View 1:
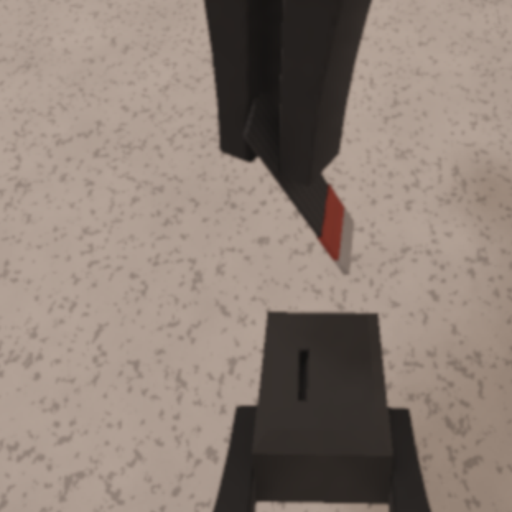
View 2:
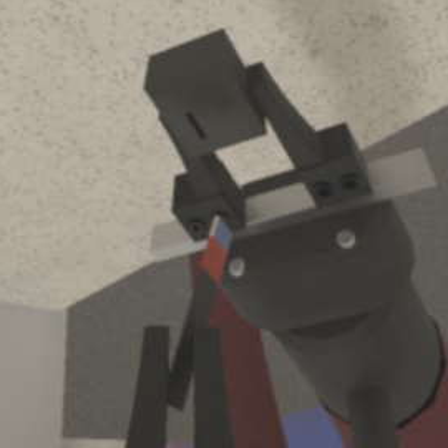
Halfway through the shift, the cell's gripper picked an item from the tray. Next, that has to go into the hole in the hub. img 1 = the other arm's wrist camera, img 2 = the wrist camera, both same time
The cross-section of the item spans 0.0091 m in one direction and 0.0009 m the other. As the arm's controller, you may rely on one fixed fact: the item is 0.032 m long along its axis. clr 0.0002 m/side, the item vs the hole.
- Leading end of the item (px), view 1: (349, 247)
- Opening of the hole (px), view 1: (303, 373)
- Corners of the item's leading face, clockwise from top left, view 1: (348, 222), (354, 221), (349, 274), (343, 275)
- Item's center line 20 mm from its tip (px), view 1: (293, 166)
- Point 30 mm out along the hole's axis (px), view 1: (300, 244)
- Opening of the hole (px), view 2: (196, 126)
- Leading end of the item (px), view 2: (223, 225)
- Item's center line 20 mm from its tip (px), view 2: (193, 332)
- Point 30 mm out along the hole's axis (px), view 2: (189, 229)
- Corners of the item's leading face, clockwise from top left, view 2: (215, 215), (219, 216), (232, 234), (228, 233)
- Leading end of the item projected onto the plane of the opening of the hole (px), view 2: (224, 120)
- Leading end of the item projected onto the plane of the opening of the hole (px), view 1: (345, 378)
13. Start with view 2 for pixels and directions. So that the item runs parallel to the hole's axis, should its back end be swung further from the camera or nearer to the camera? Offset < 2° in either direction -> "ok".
Nearer
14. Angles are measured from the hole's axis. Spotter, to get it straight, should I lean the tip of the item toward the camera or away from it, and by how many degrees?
Away from the camera, 21.3°
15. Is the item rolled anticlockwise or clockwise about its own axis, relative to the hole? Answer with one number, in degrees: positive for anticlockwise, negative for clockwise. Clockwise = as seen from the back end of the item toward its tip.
-9.8
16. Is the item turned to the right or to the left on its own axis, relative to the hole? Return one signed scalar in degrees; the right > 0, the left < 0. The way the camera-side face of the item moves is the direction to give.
9.8
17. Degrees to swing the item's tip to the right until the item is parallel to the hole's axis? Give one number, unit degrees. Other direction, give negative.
-15.9
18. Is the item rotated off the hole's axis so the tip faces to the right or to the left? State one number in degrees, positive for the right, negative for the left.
15.9
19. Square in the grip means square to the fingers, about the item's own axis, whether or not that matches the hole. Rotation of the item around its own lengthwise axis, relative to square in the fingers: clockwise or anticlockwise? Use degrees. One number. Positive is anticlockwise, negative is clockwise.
22.0
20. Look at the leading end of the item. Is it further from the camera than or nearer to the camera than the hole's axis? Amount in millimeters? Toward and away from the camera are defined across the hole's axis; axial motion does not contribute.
2.6 mm nearer
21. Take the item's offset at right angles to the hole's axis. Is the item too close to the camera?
Yes.
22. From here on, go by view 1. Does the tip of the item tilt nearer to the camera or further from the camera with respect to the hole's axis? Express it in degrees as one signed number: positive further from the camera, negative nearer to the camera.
11.8
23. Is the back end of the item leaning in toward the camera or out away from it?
toward
